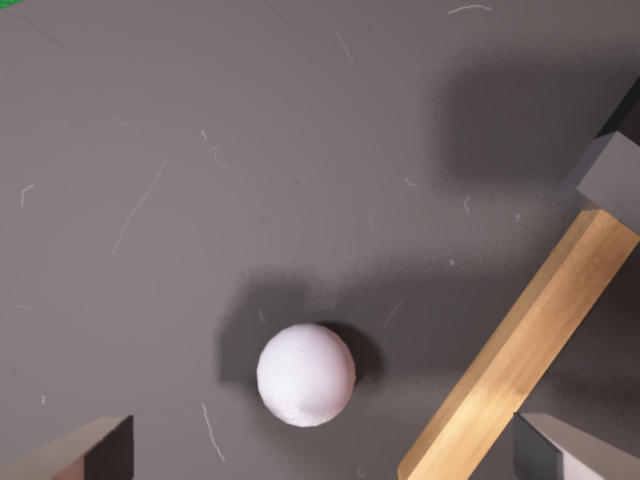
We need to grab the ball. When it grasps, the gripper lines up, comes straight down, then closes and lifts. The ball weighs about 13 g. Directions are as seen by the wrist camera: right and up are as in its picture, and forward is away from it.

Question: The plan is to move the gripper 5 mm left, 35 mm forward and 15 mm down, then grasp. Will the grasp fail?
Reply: Yes.

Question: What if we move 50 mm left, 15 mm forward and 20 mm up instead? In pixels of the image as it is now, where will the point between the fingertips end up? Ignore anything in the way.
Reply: [155, 352]

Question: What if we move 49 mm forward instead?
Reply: [322, 381]

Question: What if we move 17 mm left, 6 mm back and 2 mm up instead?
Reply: [256, 448]

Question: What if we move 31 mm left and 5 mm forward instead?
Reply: [211, 436]
